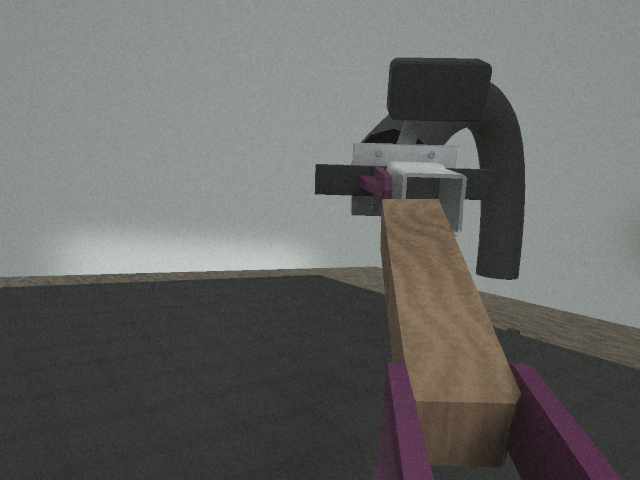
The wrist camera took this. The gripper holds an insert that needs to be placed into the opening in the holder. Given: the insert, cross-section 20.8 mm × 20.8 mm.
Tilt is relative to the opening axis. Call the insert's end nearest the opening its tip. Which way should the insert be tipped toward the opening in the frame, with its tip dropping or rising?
dropping

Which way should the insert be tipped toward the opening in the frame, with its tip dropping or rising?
dropping

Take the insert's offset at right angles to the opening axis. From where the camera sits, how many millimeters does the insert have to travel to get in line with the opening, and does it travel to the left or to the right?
13.9 mm, to the right

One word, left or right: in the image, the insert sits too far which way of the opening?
left

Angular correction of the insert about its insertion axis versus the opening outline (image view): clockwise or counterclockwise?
clockwise

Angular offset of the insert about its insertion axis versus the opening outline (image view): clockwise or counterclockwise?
counterclockwise

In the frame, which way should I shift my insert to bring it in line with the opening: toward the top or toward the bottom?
top

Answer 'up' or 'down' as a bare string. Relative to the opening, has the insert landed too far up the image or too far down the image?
down

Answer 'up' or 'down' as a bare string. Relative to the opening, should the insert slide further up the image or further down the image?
up
